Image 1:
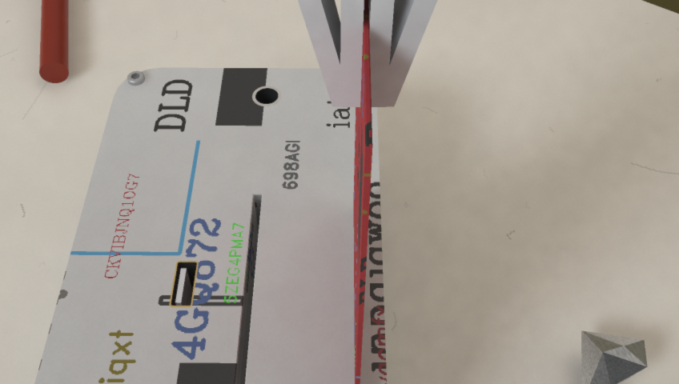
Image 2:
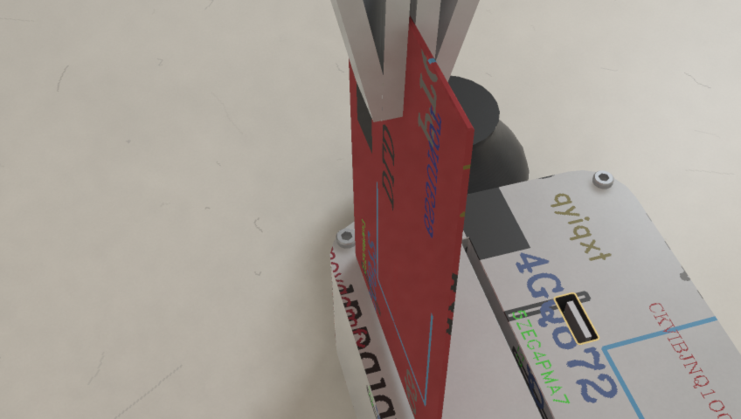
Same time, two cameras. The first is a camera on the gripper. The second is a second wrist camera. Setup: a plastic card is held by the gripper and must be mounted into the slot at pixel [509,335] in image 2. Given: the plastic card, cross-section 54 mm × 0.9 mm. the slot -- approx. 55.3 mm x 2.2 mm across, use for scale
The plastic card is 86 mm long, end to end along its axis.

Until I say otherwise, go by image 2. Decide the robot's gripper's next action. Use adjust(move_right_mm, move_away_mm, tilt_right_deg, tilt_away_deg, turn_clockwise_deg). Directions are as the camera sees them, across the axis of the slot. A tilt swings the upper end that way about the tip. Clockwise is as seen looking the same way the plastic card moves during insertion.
adjust(24.2, 8.9, 1, -2, 0)
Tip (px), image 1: [356, 292]
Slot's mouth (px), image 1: [249, 283]
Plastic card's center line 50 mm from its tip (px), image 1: [360, 159]
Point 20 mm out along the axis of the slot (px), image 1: [240, 235]
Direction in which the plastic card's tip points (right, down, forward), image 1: [0.00, 0.60, 0.80]
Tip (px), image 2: [391, 350]
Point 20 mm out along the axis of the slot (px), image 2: [522, 281]
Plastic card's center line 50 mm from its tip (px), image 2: [394, 186]
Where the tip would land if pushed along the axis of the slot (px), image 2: [391, 353]
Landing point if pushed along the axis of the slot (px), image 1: [355, 295]
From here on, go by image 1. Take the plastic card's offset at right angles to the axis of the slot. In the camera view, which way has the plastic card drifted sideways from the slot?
To the right
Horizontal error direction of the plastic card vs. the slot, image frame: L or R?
R
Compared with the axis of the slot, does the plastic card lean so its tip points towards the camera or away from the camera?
Away
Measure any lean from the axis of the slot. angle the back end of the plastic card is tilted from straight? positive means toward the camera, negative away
+2.1°
